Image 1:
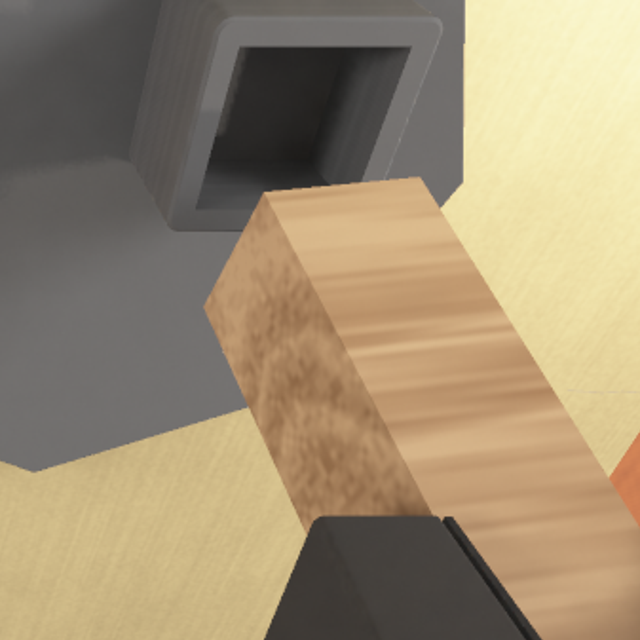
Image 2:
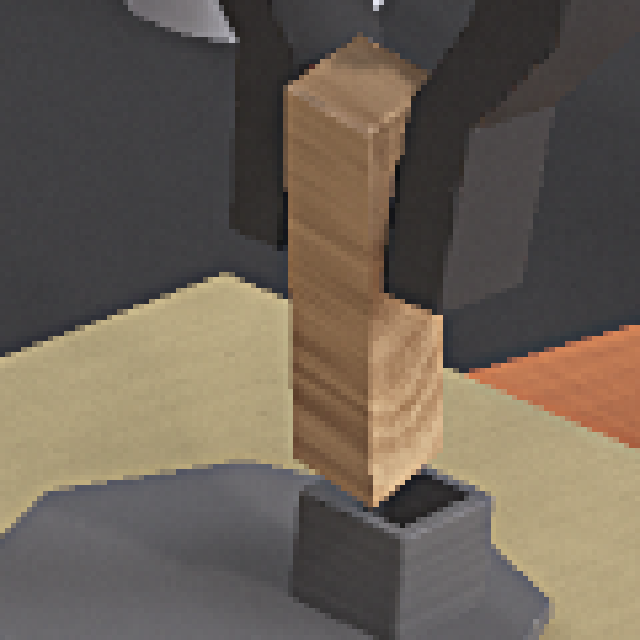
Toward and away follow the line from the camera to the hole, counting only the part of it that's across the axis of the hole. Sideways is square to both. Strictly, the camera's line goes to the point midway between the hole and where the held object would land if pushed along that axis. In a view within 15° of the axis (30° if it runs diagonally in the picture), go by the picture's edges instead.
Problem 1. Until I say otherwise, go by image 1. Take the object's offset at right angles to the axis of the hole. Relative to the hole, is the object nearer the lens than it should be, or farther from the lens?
Farther
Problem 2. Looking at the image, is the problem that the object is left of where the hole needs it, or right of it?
It's left of it.
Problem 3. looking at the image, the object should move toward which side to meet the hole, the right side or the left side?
the right side
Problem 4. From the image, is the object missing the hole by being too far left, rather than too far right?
Yes
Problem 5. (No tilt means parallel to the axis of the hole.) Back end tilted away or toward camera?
away
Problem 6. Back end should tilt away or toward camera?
toward
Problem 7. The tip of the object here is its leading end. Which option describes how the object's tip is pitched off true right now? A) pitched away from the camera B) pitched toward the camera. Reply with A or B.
B
